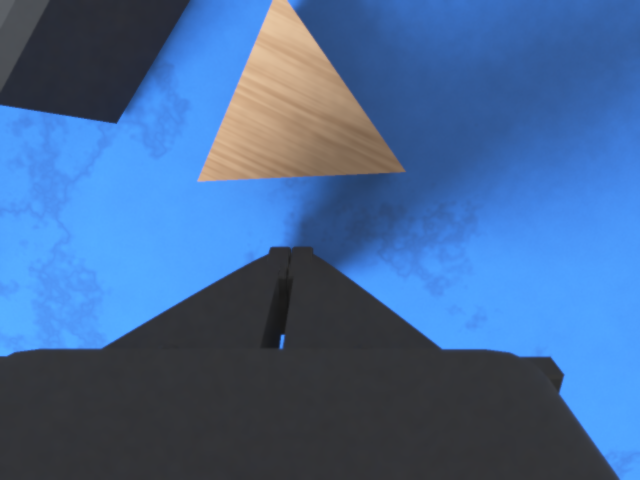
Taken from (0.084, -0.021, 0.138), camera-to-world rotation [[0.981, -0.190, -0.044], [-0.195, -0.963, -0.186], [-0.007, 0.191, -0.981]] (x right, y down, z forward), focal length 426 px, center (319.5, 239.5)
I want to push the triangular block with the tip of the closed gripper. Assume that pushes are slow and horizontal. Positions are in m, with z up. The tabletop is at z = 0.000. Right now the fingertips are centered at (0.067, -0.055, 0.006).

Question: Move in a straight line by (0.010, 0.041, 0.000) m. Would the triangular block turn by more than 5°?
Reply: No

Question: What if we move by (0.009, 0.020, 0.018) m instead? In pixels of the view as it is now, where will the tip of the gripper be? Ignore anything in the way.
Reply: (305, 214)
